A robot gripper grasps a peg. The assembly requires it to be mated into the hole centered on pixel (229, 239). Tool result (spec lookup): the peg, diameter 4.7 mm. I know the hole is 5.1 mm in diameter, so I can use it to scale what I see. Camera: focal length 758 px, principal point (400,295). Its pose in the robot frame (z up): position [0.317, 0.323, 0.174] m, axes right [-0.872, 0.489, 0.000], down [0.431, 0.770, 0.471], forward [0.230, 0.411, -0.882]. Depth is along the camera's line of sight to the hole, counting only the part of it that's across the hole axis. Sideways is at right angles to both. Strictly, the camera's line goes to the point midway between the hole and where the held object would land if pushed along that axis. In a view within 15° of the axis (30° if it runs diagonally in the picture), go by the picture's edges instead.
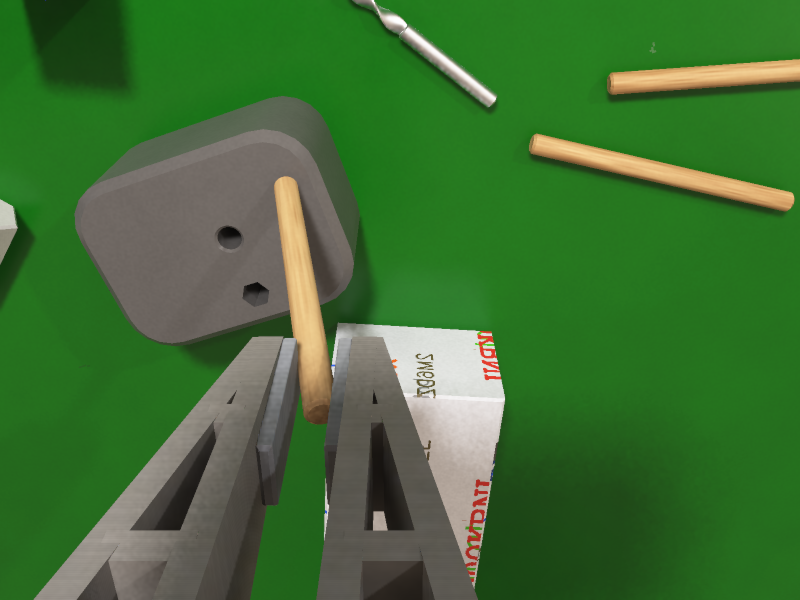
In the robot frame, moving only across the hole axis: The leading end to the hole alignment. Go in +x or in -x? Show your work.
Move right ≈ -6.0 mm, along [-0.56, 0.83, 0.00]
Move away from the camera ≈ 16.4 mm, along [0.83, 0.56, 0.00]
x: -6.0 × -0.56 + 16.4 × 0.83 = 17.0 mm
Answer: +x
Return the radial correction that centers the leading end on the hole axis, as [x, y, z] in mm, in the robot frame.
[16.9, 4.2, 0.0]
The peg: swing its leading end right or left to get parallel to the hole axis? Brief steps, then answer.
Leading end at (285,185)
50 mm back along its center line: (310,343)
If it were straight, that would be at (238,306)
The difference has a component of 81.5 px right
At about 6.94 px/mm, that's 81.5 / 6.94 = 11.7 mm
Its back end leans asin(11.7 / 50) = 14° that way, so its leading end points left
Answer: Right
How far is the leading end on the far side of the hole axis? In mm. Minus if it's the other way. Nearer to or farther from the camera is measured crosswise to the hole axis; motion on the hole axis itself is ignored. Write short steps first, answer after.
Leading end at (285,185), hole at (229,239)
Gap along the axis ≈ 0.6 mm
Pushed straight in, it lands at (286,184)
Its miss has a component of 73.0 px towards the camera
Scale that way ≈ 4.46 px/mm
Offset = 73.0 / 4.46 = 16.4 mm
Answer: -16.4
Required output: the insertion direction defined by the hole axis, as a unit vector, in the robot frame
[0.00, 0.00, -1.00]
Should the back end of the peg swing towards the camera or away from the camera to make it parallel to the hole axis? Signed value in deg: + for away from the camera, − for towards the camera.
-2
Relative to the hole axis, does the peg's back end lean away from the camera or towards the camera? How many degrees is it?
Away, 2°
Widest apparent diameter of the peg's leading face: 18 px
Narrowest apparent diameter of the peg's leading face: 16 px
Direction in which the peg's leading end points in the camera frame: [-0.19, -0.58, 0.79]
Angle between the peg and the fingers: 13°
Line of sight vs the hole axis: 27°
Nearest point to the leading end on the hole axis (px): (228,240)
